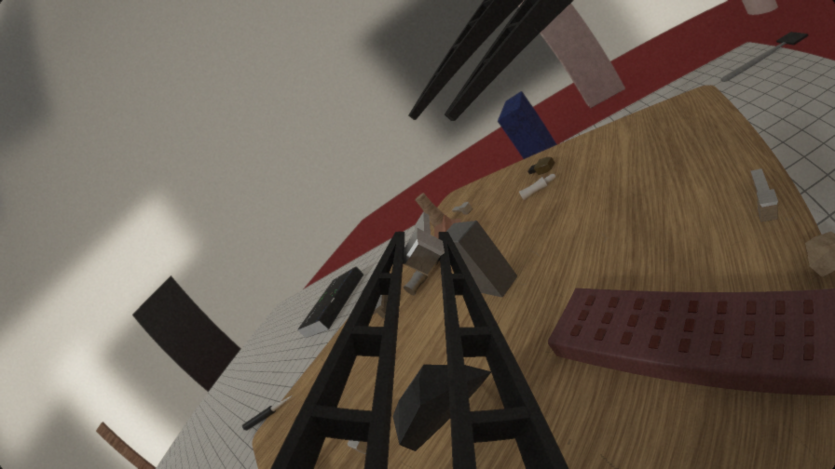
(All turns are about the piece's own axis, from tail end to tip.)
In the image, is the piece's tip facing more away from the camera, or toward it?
Away
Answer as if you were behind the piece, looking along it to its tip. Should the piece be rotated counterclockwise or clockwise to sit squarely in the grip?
Counterclockwise
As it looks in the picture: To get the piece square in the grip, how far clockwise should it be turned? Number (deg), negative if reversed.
-30
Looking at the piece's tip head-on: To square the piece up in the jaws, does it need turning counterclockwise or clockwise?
Clockwise
